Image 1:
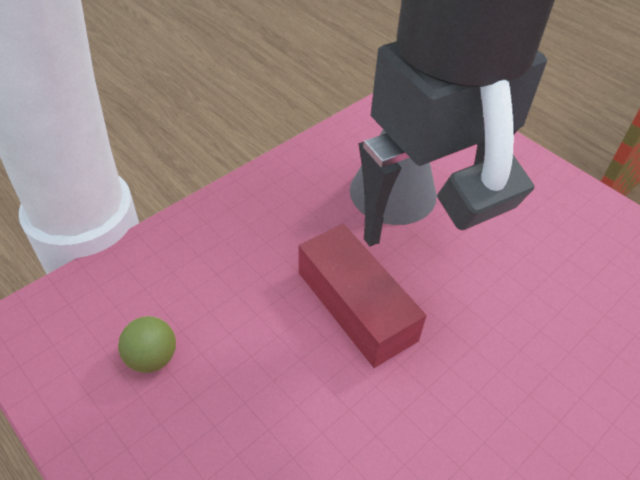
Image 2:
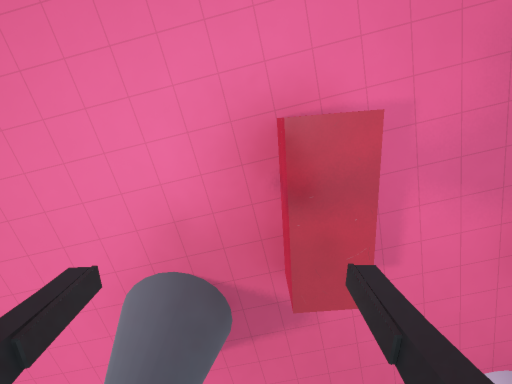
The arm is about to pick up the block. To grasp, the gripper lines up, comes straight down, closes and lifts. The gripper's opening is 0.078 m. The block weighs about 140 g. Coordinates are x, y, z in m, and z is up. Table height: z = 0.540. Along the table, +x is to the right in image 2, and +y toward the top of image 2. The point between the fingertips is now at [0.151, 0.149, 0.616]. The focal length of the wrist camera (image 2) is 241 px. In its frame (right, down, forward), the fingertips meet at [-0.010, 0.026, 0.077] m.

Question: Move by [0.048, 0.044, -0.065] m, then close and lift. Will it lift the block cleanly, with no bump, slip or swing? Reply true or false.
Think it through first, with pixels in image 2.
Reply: Open fingertips: [252, 127] and [400, 126]
Their height above the table: 0.011 m
Way in: clear.
The fingers overlap it by 0.025 m from their tips.
Width at the pads: 0.042 m
Once gripped, the pads press on it head-on.
Weight: about 140 g
Center of mass: [322, 211], 0.045 m horizontally from the middle of where it's gripped
The pads can hold that.
Answer: true

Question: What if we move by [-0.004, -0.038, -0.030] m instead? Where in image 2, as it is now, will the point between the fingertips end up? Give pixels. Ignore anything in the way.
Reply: [225, 305]

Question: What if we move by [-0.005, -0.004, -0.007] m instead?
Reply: [211, 271]
